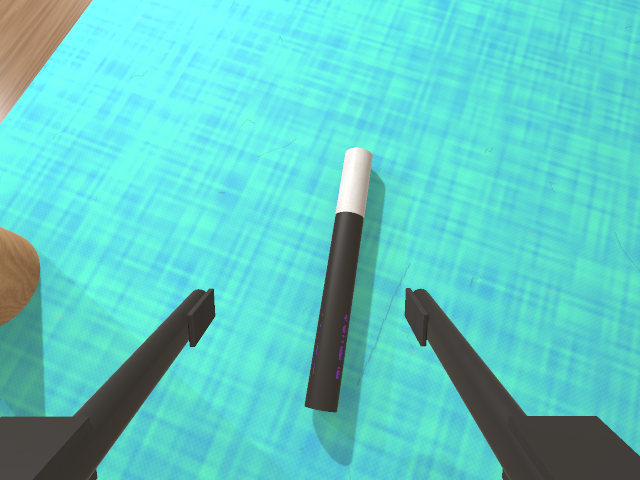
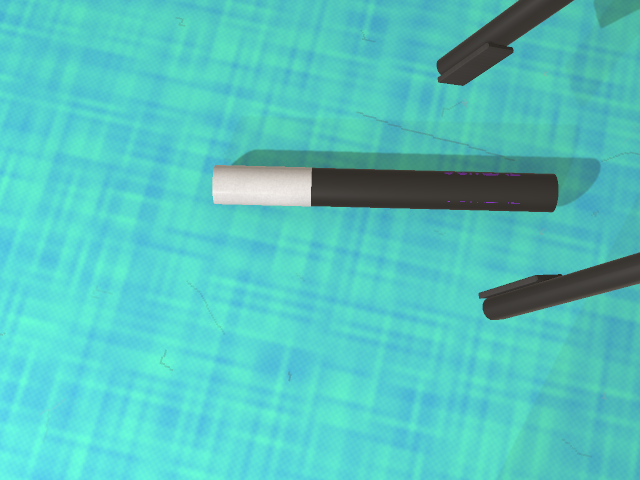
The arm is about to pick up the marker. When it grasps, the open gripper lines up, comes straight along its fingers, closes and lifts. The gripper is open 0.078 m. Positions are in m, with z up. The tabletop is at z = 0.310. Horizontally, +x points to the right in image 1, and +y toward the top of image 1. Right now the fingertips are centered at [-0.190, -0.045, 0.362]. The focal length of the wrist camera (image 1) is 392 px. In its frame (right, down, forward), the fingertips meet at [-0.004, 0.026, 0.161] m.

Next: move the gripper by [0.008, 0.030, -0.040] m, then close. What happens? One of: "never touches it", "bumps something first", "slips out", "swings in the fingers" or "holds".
holds

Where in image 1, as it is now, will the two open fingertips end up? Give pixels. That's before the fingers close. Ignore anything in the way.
[253, 257] and [400, 257]
